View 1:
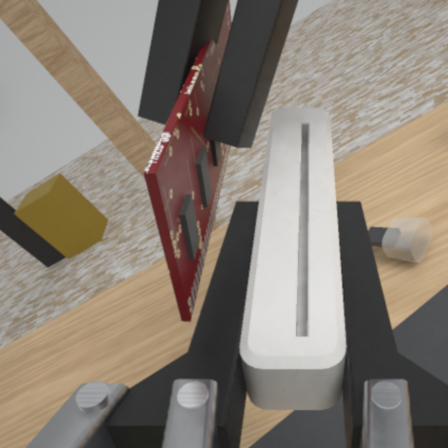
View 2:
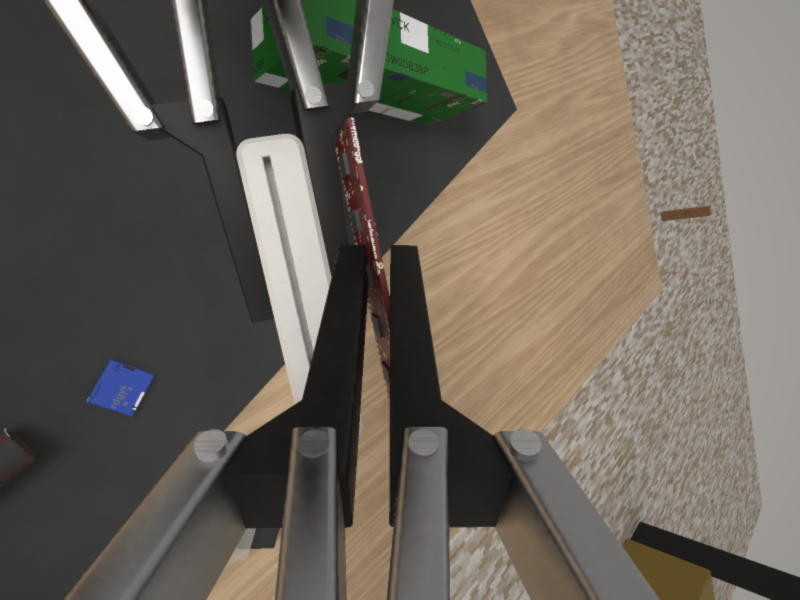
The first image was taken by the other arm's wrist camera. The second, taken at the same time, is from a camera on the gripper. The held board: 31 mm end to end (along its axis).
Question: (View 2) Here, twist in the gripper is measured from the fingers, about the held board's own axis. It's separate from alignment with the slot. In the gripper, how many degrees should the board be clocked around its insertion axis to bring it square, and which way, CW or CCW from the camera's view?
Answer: 12° CW
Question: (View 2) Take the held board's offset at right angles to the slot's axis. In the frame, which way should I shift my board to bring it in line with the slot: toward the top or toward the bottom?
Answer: bottom
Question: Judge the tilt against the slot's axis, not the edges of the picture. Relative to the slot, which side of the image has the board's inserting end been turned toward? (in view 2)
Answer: Right
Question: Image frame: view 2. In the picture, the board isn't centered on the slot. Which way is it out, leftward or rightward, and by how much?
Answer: Rightward, 20.0 mm
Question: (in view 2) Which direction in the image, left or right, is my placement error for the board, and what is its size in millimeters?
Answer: Right, 20.0 mm
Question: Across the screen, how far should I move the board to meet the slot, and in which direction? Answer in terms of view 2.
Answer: 20.0 mm to the left
